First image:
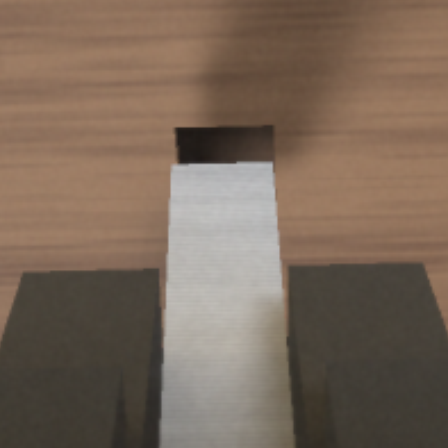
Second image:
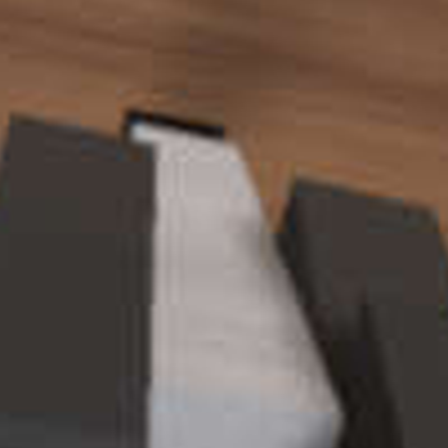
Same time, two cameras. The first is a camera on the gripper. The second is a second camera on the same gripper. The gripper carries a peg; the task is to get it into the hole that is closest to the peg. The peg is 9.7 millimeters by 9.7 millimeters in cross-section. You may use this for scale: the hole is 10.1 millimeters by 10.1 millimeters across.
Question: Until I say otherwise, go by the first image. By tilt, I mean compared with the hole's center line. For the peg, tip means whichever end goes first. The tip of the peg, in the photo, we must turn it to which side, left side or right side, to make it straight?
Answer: right
